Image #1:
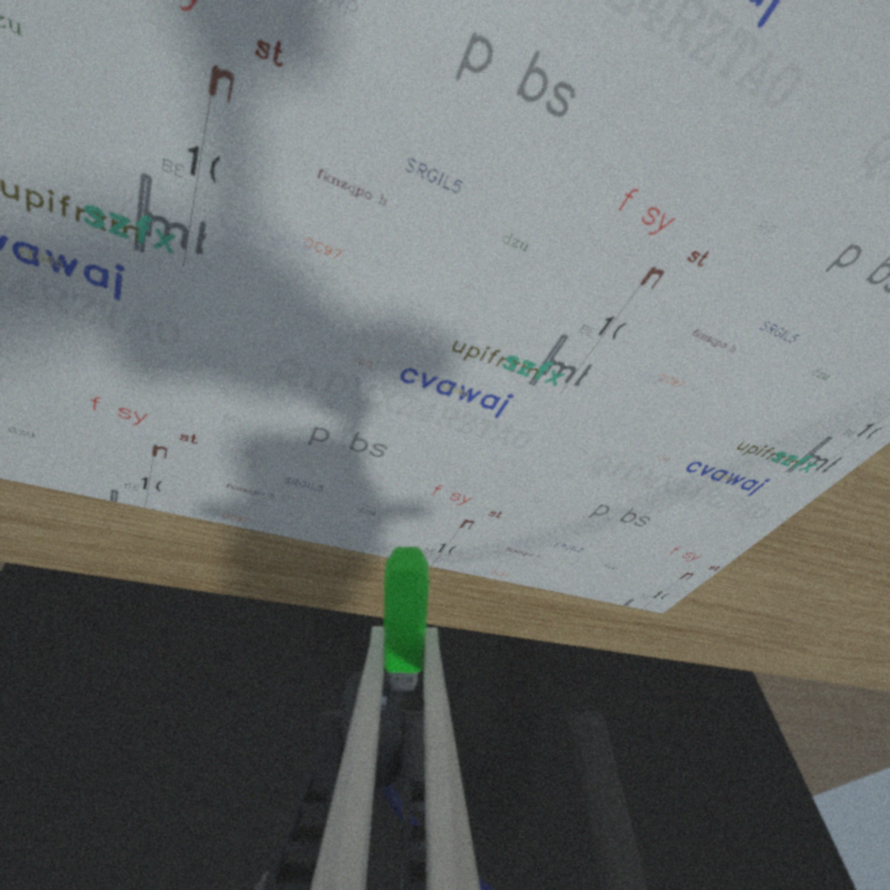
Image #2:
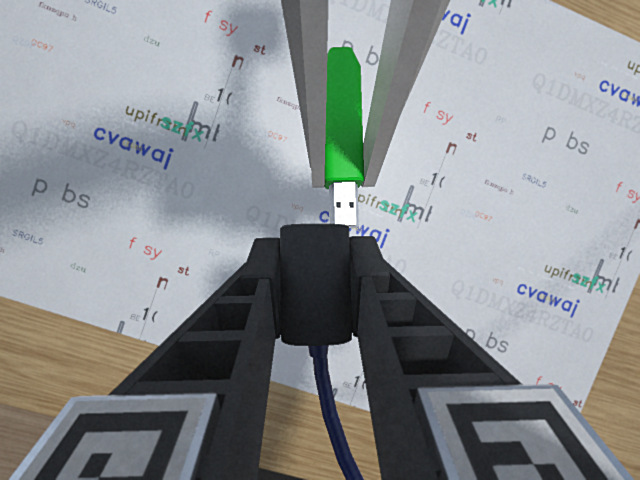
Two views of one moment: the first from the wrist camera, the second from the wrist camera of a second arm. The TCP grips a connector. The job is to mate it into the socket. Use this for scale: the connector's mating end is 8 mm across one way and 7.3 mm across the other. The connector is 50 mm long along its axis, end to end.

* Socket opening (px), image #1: [374, 698]
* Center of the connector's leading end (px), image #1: [403, 679]
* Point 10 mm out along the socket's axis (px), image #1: [374, 678]
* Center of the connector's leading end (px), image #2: [344, 227]
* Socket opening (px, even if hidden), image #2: [316, 228]
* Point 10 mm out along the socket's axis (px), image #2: [315, 190]
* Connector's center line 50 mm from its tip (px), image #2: [340, 57]
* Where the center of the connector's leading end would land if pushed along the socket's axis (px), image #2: [344, 229]
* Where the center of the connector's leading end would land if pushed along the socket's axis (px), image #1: [403, 680]
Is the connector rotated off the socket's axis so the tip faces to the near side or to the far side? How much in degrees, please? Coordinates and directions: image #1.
0°
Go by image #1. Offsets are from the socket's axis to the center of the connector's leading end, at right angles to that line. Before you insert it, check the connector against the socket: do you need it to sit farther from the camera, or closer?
Closer
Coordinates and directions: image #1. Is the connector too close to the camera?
No.
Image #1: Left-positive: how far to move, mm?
8.1 mm
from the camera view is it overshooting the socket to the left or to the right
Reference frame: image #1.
to the right
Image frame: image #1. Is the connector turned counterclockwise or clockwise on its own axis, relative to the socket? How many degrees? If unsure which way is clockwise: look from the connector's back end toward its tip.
0°
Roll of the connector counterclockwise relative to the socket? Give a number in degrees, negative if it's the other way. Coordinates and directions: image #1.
0
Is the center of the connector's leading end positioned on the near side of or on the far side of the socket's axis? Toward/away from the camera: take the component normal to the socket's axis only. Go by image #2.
Far side
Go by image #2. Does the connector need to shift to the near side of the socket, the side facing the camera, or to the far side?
near
